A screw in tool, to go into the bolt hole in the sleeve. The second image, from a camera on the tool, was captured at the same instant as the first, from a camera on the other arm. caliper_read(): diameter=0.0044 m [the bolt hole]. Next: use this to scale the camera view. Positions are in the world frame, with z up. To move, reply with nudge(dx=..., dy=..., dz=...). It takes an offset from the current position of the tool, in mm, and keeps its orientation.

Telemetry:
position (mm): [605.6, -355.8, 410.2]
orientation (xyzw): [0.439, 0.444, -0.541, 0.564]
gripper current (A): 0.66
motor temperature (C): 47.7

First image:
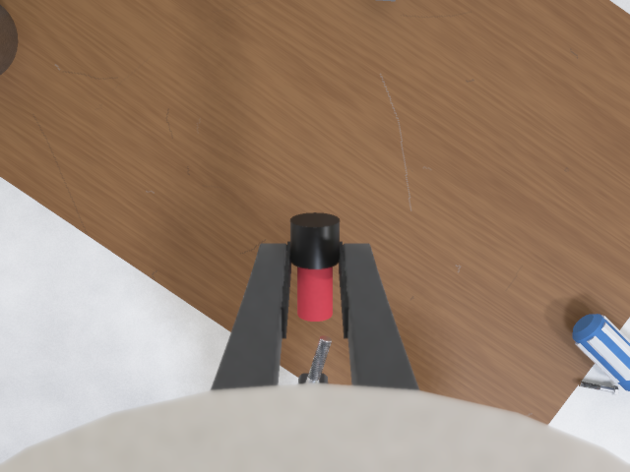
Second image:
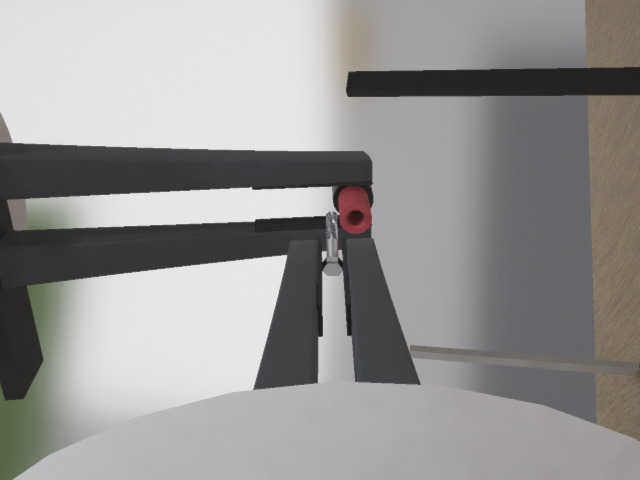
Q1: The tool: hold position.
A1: nudge(dx=0.0, dy=0.0, dz=0.0)
